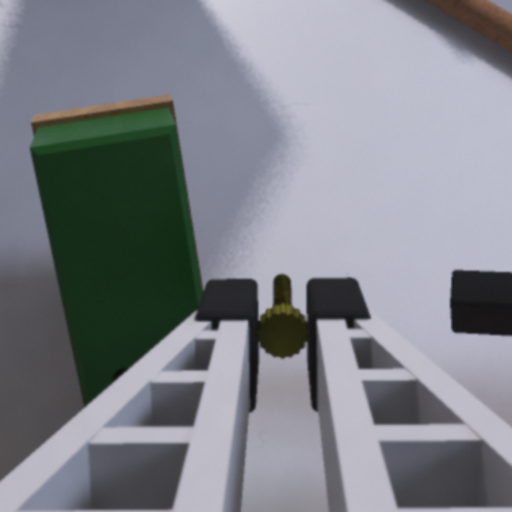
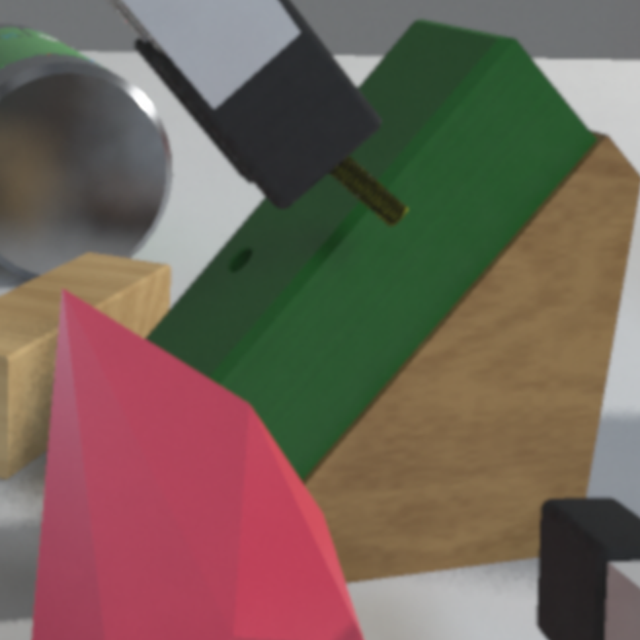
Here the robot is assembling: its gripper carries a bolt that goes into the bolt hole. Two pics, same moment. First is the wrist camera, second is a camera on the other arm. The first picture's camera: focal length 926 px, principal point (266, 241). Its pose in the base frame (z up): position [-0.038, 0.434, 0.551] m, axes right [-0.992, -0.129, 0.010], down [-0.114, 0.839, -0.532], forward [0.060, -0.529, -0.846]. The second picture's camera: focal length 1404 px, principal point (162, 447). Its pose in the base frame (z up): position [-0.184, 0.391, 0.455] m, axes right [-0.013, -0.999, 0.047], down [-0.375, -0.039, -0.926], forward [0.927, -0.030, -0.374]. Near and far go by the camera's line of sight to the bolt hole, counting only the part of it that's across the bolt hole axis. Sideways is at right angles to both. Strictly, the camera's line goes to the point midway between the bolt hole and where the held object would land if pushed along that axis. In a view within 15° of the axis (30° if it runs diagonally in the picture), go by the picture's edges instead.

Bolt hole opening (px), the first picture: (124, 379)
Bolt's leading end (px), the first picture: (282, 281)
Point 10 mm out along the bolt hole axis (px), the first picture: (125, 407)
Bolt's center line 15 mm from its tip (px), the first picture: (282, 321)
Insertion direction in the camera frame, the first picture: [-0.16, -0.28, 0.95]
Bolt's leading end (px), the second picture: (397, 216)
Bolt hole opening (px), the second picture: (240, 259)
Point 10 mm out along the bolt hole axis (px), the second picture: (188, 210)
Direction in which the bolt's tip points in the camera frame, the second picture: [0.76, 0.57, 0.33]
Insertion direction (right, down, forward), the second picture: [0.68, 0.54, 0.50]
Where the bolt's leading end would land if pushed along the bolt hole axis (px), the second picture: (412, 232)
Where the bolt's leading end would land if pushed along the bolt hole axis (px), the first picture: (279, 276)
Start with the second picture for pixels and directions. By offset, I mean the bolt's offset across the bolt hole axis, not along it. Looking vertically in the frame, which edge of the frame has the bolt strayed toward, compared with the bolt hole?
The top edge
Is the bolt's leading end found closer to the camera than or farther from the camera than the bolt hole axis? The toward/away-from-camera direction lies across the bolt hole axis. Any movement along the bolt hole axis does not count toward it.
Closer
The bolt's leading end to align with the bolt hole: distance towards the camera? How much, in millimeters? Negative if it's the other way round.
-25.6
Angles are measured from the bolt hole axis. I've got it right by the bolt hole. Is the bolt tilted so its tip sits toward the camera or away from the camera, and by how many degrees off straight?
Tip toward the camera, 10°
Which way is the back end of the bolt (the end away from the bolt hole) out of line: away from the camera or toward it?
Away from the camera
